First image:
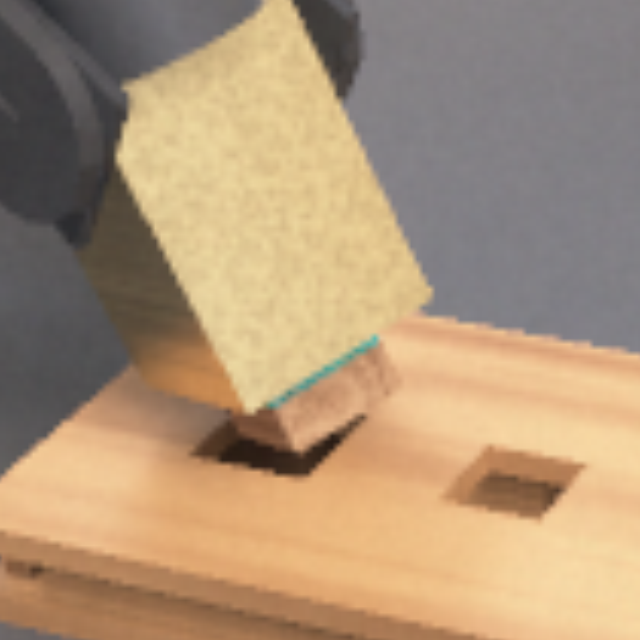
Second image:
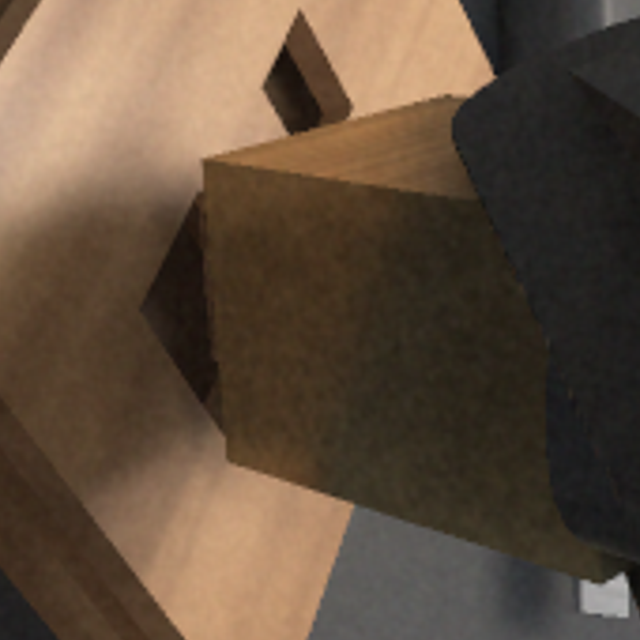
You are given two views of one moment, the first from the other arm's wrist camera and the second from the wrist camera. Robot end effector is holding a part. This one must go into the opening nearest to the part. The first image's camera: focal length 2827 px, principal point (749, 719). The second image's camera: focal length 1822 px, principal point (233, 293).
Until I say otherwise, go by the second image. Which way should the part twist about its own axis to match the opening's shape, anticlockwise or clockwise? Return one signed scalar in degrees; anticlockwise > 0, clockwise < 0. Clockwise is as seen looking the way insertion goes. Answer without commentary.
29.7

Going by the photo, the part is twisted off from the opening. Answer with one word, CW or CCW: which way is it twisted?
CW

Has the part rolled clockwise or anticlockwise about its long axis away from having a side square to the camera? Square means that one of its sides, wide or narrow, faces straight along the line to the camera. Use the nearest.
Anticlockwise

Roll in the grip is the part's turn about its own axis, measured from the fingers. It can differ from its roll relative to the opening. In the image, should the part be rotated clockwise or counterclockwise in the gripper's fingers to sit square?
counterclockwise

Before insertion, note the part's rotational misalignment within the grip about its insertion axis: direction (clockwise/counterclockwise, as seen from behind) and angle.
Clockwise, 15.6°

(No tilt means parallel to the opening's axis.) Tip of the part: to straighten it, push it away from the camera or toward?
Toward

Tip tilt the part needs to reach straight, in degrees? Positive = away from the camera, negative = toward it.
-16.1°

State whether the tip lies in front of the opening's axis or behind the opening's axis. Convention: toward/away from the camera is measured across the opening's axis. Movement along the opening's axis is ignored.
Behind

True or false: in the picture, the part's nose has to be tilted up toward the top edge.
False

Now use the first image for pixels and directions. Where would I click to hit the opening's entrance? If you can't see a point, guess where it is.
(280, 435)

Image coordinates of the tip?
(322, 413)

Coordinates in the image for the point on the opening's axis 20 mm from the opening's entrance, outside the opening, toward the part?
(254, 252)

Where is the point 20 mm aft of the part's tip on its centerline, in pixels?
(229, 231)

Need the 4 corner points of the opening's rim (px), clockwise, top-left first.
(188, 455), (255, 392), (370, 415), (305, 480)

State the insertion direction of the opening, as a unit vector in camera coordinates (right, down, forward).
[0.02, 0.80, 0.60]

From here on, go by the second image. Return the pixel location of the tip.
(264, 256)

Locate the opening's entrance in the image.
(211, 311)

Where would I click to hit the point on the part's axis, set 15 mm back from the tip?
(414, 286)

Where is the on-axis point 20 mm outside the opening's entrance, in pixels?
(455, 276)

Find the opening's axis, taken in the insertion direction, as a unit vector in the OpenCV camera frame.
[-0.84, 0.12, 0.53]

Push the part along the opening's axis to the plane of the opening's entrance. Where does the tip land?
(229, 261)

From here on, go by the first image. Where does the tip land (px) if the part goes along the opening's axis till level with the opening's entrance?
(325, 441)
